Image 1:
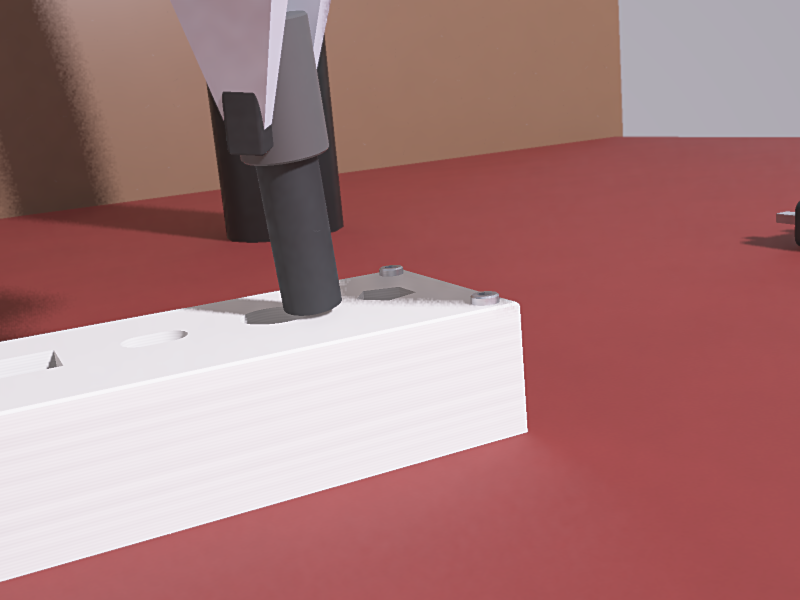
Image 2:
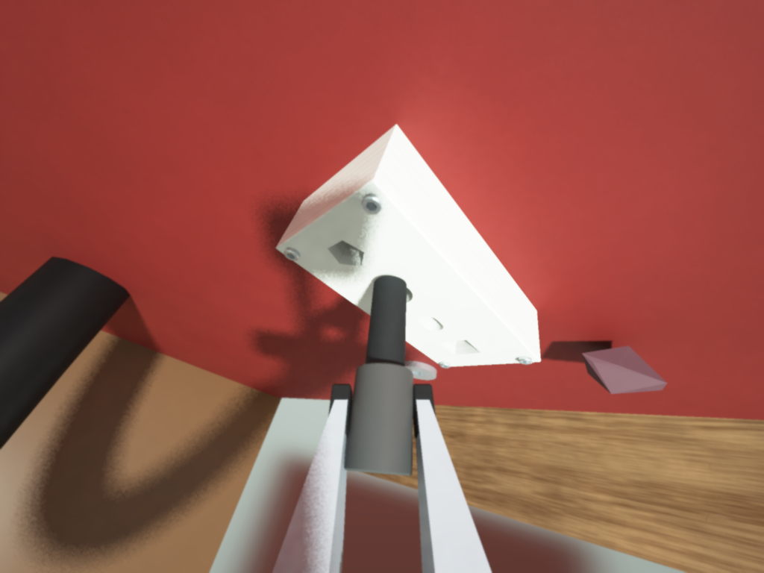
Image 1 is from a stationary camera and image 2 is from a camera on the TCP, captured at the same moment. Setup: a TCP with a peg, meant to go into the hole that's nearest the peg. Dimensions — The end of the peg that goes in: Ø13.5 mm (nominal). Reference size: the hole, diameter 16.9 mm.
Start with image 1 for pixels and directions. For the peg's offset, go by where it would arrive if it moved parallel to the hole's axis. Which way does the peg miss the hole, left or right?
right

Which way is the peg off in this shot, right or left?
It's off to the right.

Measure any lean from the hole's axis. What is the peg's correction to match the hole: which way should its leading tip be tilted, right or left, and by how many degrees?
Left, 4 degrees

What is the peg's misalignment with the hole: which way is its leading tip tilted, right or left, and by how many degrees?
Right, 4 degrees

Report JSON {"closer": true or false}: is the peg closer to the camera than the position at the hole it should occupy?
{"closer": true}

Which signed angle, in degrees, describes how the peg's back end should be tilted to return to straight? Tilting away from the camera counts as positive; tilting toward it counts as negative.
+9°

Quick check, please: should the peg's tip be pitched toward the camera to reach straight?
Yes

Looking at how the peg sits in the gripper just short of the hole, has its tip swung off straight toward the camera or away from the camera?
Its tip has swung 9° away from the camera.
